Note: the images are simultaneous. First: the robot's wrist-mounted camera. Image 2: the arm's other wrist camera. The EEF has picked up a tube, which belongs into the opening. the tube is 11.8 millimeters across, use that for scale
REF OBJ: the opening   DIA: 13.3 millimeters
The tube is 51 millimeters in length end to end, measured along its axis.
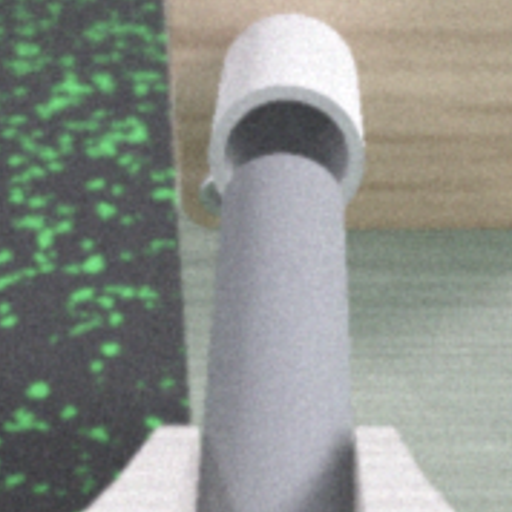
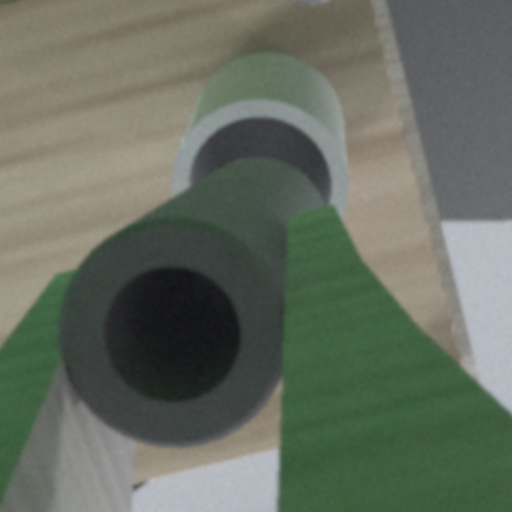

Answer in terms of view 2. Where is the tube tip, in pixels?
(258, 226)

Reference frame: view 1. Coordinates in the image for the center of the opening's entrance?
(286, 160)

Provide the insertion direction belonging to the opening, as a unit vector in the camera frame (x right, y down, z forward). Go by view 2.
[0.01, -0.25, 0.97]

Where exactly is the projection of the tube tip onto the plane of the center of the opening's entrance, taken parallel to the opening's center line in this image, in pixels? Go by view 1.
(284, 157)

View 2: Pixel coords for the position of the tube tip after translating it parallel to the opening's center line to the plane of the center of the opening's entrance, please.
(263, 189)

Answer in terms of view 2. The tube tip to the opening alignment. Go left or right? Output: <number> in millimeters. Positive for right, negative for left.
-0.3

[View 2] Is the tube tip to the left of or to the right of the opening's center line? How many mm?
right, 0.3 mm

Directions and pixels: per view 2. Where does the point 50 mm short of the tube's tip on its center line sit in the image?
(174, 332)

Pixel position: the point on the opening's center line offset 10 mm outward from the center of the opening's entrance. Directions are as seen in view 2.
(255, 217)

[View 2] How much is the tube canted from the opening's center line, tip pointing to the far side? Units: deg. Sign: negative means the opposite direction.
10

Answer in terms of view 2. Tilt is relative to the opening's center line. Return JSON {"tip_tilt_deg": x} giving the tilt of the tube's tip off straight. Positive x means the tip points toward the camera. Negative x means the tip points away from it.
{"tip_tilt_deg": -10}

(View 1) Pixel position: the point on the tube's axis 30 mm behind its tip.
(277, 429)

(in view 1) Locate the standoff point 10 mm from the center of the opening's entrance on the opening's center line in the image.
(285, 199)

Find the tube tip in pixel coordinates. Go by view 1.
(282, 205)

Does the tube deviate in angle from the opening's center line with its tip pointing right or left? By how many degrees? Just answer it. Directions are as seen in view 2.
right, 4 degrees

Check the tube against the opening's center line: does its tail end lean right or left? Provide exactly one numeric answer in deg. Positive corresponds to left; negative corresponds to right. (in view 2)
4

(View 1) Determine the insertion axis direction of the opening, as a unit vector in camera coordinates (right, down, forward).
[-0.03, -0.54, 0.84]

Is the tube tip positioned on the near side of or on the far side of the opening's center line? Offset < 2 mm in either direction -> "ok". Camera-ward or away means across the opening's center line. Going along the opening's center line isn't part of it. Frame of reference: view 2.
ok

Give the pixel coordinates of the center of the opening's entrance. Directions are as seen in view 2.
(260, 186)

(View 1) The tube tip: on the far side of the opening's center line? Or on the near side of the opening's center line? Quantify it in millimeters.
near side, 0.3 mm
